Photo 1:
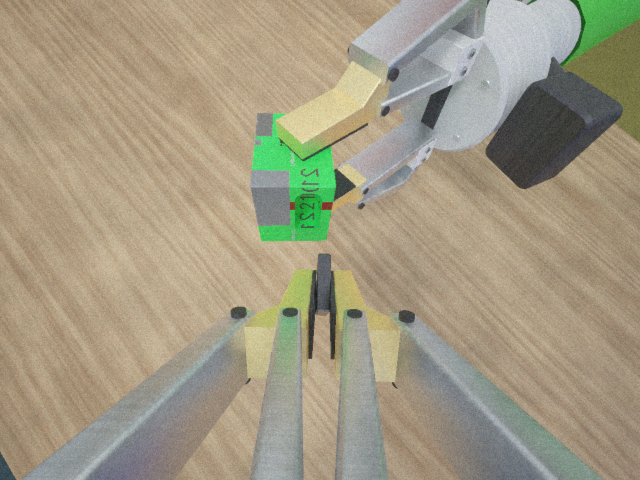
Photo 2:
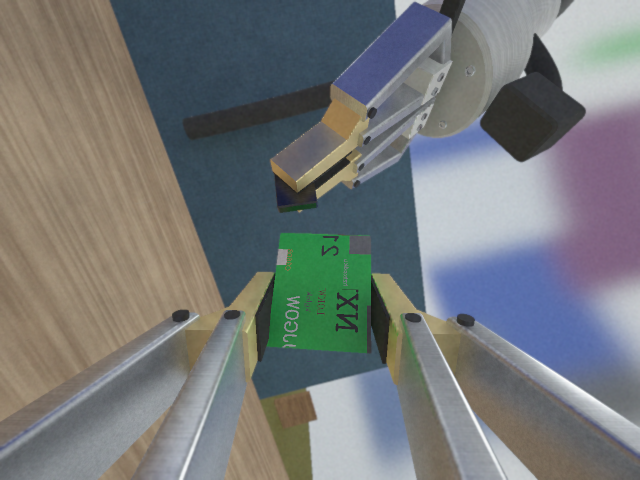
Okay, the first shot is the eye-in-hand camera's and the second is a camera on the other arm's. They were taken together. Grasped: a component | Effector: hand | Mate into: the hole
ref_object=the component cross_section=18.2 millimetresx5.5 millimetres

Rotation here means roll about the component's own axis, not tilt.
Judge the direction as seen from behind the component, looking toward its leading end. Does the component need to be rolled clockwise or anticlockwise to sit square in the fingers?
anticlockwise
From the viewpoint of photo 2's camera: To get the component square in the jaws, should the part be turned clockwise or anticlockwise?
clockwise
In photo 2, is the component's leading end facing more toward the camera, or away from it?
toward
